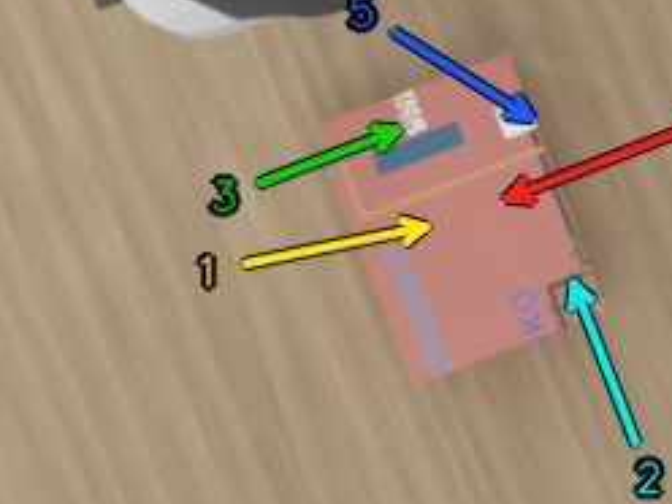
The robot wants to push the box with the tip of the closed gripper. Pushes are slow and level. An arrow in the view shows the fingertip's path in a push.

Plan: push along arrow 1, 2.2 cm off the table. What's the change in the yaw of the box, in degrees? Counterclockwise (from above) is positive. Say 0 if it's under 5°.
0
